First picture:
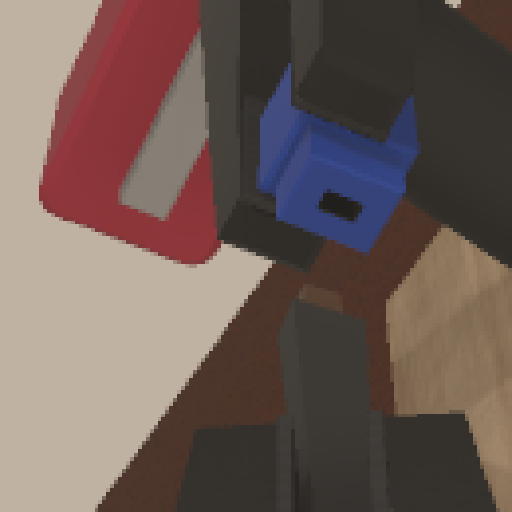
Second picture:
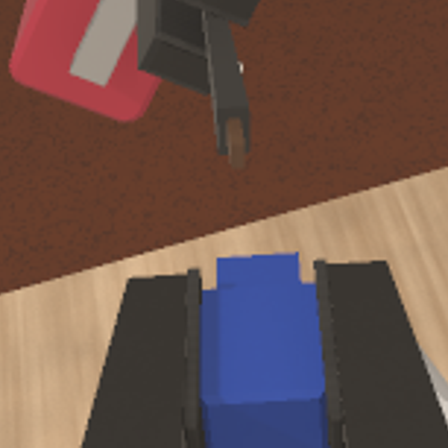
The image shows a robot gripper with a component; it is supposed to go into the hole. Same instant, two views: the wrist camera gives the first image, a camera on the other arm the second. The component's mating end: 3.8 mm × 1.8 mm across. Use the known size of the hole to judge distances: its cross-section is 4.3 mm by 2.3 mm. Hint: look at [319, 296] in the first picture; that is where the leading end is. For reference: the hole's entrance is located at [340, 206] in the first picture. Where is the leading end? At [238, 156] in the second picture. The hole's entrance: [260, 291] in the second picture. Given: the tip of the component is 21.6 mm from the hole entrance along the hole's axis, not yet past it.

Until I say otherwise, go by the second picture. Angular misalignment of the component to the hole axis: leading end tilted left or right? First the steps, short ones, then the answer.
Leading end at [238, 156]
30 mm back along its center line: [217, 38]
If it were straight, that would be at [235, 40]
The difference has a component of 17.7 px left
At about 6.8 px/mm, that's 17.7 / 6.8 = 2.6 mm
Its back end leans asin(2.6 / 30) = 5° that way, so its leading end points right
Answer: Right

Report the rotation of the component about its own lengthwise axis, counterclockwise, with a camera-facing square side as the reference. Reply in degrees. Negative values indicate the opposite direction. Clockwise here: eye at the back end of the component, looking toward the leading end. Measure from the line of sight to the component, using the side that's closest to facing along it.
7

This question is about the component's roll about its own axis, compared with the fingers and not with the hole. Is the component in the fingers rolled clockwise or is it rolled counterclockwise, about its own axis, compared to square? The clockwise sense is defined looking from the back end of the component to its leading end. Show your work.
Across its leading end, its midline runs from [231, 157] to [245, 156]
Square in the fingers, that would run from [231, 154] to [244, 158]
So it's rolled about 26° clockwise
Answer: Clockwise

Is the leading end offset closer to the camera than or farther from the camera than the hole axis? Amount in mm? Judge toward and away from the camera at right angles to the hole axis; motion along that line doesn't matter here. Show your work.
The second picture: leading end at [238, 156], hole at [260, 291]
The first picture: leading end at [319, 296], hole at [340, 206]
Let g be the gap along the axis, d the offset away from the second picture's camera, and s the offset to the right in the second picture
s ≈ -2.2 mm
In the second picture it looks 17.1 mm out along the axis: 0.65 g - 0.76 d - 0.01 s = 17.1
In the first picture it looks 8.6 mm out along the axis: 0.54 g + 0.37 d + 0.76 s = 8.6
Solving: g = 21.7 mm, d = -3.9 mm
Answer: 3.9 mm closer

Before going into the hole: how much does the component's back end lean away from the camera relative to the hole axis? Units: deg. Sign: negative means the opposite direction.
-1
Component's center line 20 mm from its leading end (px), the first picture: [328, 412]
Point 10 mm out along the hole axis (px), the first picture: [343, 258]
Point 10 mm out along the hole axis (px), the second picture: [258, 237]
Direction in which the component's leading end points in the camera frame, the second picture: [0.10, 0.52, -0.85]
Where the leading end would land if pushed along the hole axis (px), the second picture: [240, 265]
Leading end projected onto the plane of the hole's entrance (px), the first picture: [315, 179]
